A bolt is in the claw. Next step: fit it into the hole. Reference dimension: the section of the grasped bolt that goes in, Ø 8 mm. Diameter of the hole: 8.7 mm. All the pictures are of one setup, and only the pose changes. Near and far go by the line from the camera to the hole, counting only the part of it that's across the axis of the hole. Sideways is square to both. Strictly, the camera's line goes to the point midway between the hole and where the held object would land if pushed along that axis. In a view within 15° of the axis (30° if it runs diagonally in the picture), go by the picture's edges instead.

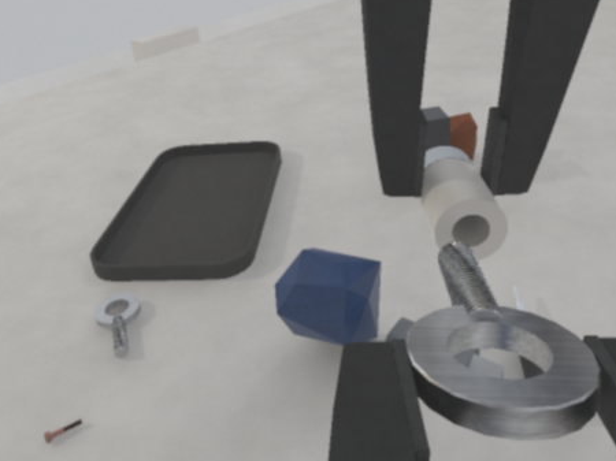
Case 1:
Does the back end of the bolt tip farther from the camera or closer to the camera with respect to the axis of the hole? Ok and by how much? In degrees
Closer, 11 deg

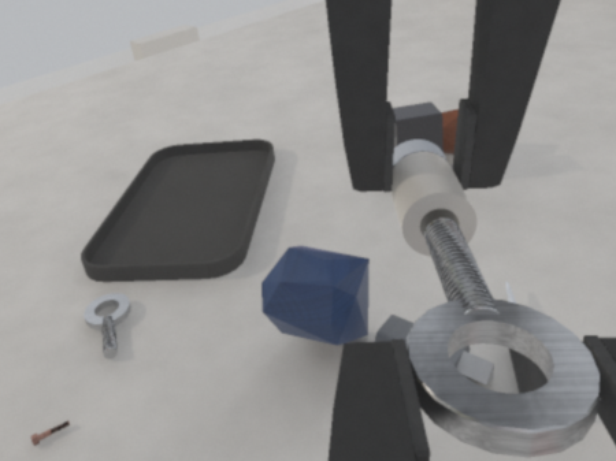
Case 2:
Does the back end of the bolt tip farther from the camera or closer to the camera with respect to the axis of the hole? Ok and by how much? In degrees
0 deg

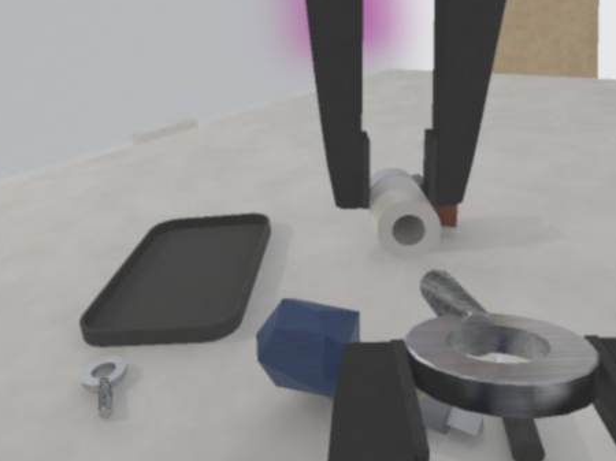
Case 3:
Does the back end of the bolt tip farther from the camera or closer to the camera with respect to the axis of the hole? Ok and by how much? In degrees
Closer, 10 deg

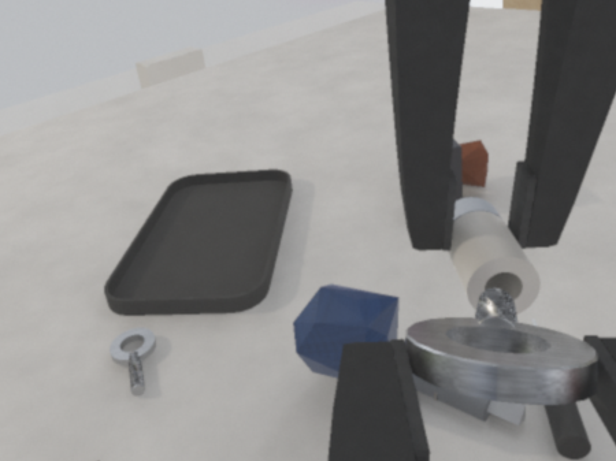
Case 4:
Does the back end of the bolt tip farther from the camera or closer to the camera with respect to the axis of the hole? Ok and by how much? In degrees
Closer, 30 deg

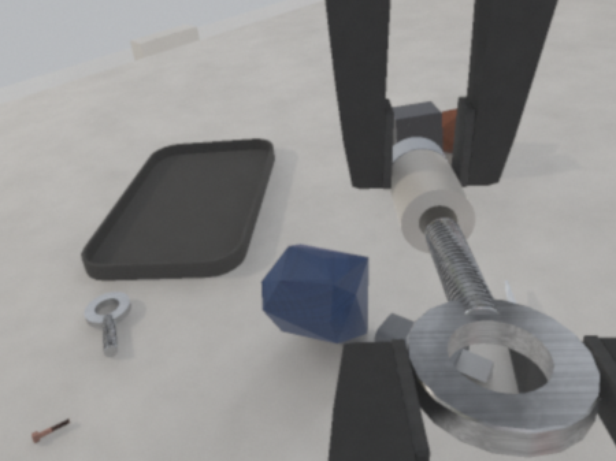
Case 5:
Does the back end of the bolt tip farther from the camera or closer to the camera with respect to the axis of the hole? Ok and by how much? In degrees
0 deg
